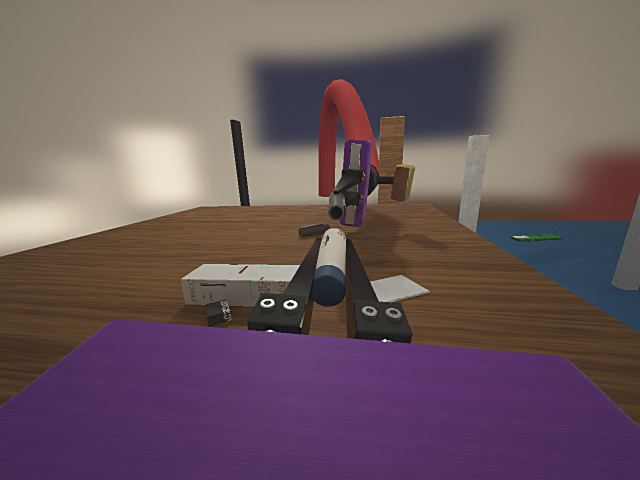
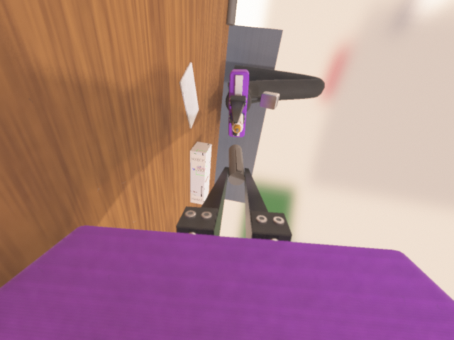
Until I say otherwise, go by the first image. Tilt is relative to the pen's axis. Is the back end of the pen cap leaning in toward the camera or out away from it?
toward

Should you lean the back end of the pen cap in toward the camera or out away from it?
away

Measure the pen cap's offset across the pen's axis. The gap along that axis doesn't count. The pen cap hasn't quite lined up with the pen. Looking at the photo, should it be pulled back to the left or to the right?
It should be pulled back to the right.

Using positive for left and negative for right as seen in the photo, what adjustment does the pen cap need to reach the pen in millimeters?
-1.5 mm

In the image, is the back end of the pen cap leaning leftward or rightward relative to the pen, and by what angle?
Leftward, 3°

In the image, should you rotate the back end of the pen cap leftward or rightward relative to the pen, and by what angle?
Rightward, 3°
